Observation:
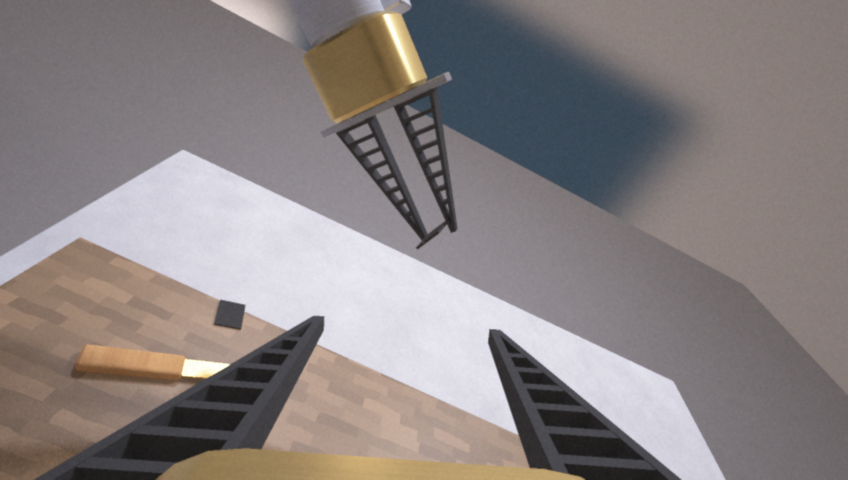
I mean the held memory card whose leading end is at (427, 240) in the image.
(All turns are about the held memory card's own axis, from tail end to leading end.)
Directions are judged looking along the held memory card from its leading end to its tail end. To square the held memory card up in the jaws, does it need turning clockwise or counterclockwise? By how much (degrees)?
Clockwise, 18 deg

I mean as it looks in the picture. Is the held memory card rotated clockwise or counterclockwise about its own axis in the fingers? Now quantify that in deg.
Counterclockwise, 18 deg
